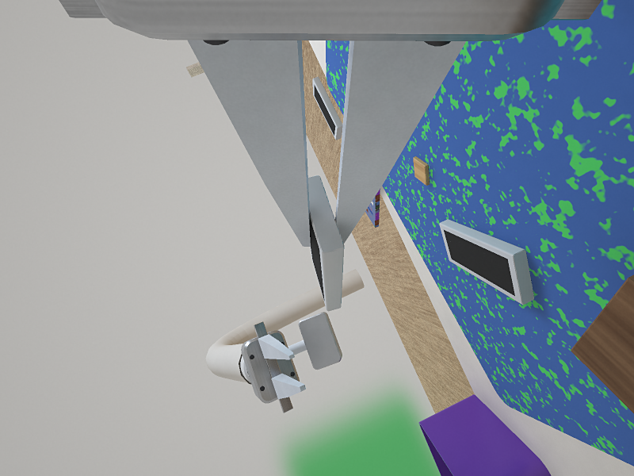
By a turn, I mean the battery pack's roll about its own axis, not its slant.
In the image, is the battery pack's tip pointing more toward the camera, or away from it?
away

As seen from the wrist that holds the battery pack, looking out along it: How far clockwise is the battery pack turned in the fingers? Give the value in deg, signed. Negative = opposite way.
-16

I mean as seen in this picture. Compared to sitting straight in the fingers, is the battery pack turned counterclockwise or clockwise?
counterclockwise

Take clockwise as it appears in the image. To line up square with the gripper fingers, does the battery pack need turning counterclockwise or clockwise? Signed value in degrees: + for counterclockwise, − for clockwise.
-16

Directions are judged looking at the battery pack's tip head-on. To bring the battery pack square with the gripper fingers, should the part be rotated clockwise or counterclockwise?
counterclockwise
